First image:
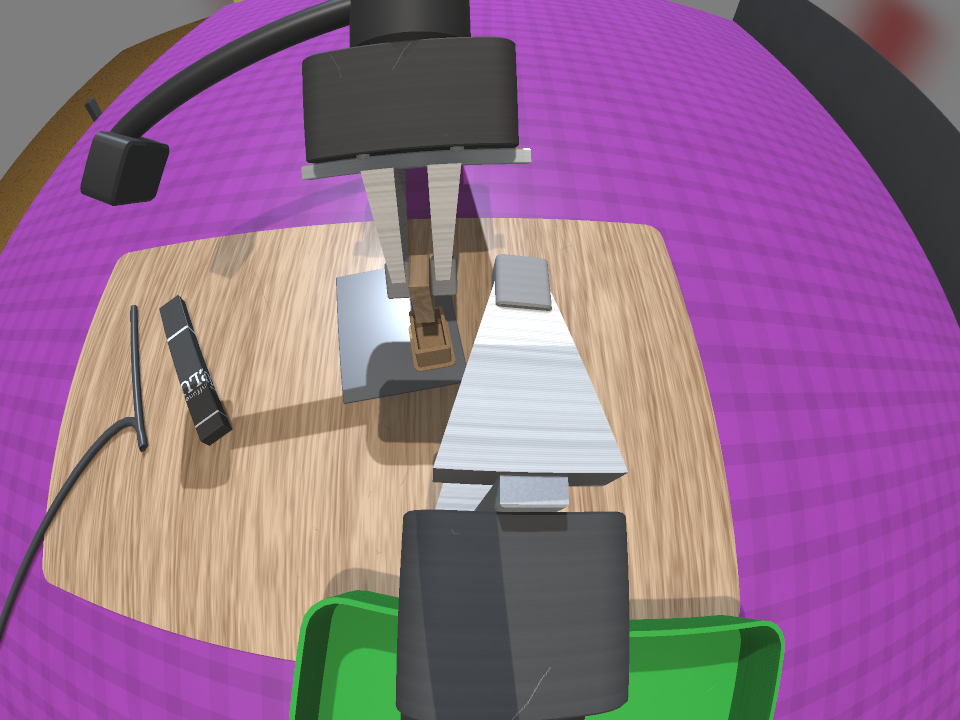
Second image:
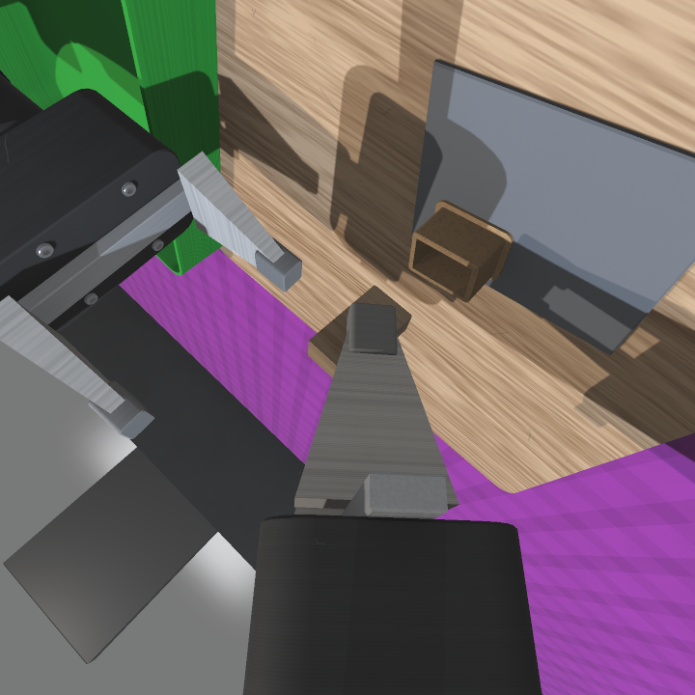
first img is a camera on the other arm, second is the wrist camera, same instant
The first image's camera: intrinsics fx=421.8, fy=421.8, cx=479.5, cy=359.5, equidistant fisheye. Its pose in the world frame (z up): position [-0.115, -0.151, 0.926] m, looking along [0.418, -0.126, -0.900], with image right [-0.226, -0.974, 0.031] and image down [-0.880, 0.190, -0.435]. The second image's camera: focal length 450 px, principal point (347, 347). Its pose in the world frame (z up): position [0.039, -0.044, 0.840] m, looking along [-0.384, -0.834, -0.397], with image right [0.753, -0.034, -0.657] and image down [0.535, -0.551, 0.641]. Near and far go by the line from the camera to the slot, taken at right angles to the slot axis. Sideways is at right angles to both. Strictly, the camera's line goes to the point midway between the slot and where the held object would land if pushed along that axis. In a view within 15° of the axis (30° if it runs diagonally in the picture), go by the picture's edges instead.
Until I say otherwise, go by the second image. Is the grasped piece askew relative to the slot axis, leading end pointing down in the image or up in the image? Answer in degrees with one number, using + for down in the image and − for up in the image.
2.2

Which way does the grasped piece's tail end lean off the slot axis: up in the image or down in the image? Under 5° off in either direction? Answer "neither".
neither

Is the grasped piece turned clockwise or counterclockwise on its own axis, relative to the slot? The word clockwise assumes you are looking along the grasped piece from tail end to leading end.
clockwise

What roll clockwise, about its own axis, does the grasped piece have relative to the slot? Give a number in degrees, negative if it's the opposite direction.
8.9

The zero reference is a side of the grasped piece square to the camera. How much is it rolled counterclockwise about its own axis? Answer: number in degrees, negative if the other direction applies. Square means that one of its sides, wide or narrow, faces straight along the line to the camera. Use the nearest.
15.9

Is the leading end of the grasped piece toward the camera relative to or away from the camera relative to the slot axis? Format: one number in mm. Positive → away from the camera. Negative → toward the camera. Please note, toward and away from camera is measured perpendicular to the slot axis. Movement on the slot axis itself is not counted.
1.0

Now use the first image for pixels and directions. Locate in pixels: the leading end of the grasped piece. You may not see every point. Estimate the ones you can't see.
(426, 308)

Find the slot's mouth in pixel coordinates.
(429, 328)

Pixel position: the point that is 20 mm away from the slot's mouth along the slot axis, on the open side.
(425, 306)

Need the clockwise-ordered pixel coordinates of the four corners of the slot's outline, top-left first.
(412, 313), (439, 308), (446, 344), (418, 349)

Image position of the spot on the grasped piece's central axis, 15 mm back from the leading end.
(422, 290)

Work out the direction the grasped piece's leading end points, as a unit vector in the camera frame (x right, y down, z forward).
[-0.01, 0.40, 0.91]

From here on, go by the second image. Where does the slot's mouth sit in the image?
(440, 268)

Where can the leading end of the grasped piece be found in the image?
(391, 306)

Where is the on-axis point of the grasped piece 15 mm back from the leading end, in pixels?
(360, 334)

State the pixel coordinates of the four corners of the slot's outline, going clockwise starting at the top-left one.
(416, 238), (472, 269), (463, 298), (412, 267)

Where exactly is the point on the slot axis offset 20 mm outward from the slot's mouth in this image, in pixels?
(403, 305)

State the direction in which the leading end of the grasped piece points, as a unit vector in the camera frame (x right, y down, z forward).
[0.68, -0.61, 0.41]

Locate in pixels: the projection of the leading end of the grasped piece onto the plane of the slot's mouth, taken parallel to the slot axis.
(433, 265)

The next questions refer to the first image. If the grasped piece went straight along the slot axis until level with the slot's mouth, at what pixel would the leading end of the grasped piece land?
(429, 333)
